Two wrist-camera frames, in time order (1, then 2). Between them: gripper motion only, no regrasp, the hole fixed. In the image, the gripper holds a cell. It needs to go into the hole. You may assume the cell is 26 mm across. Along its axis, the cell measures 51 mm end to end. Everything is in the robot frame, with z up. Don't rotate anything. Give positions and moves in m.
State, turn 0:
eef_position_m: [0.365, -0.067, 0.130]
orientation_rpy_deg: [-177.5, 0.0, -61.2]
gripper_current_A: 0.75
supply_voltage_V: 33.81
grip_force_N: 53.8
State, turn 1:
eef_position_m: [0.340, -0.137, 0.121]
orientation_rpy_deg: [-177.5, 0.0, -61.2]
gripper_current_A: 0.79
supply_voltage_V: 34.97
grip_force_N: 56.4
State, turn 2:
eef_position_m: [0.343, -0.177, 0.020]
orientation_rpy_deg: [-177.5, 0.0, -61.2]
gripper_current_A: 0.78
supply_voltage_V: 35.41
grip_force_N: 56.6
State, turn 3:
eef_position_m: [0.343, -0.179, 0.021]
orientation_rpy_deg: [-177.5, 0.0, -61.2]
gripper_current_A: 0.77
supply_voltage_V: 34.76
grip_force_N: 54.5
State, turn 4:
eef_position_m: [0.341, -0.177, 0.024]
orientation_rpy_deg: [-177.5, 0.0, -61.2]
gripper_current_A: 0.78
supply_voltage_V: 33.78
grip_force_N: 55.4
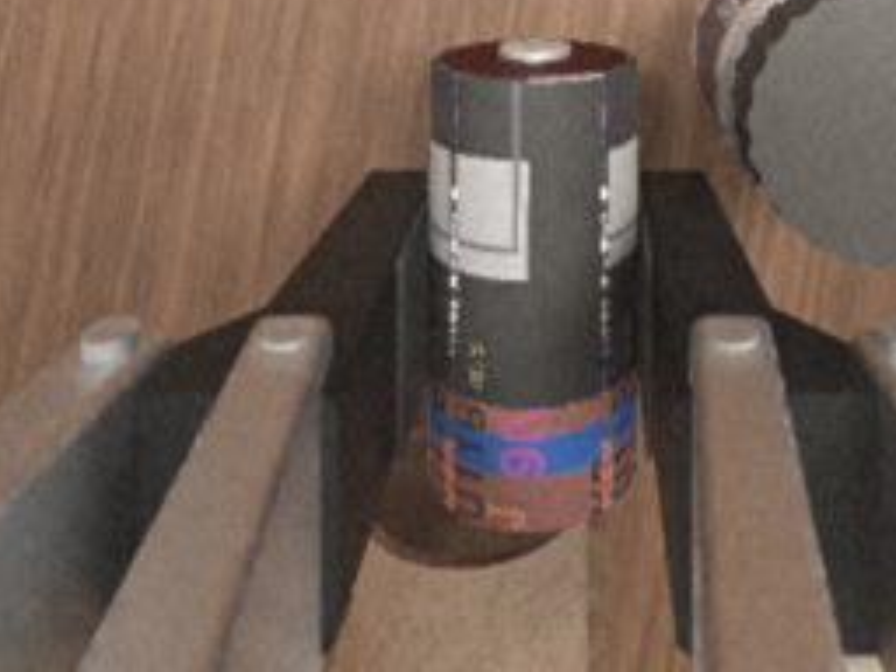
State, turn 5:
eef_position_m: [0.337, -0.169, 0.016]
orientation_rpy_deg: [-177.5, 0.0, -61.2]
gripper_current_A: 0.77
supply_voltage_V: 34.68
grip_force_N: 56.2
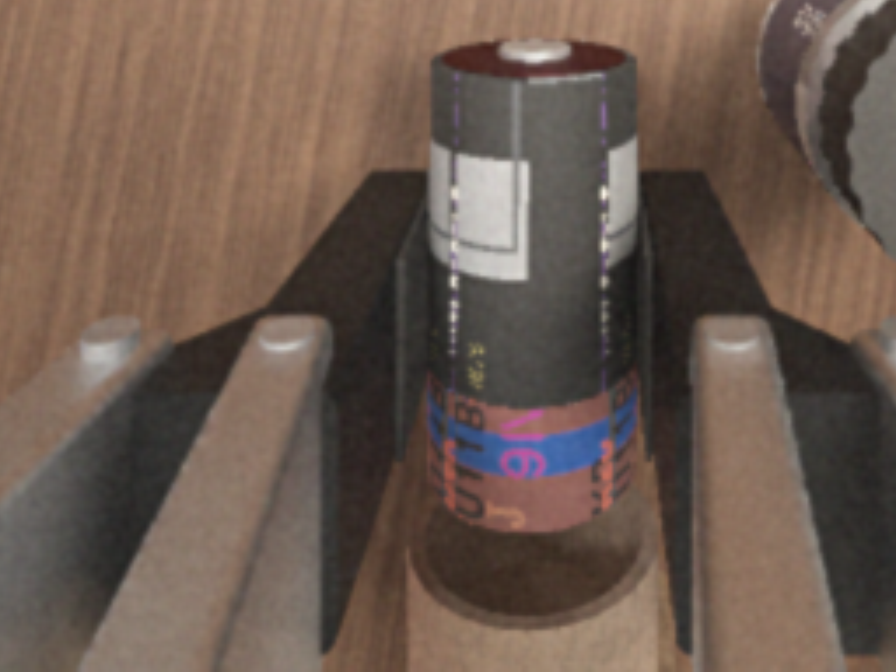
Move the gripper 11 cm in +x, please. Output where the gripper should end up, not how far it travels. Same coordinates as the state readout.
[0.447, -0.169, 0.016]
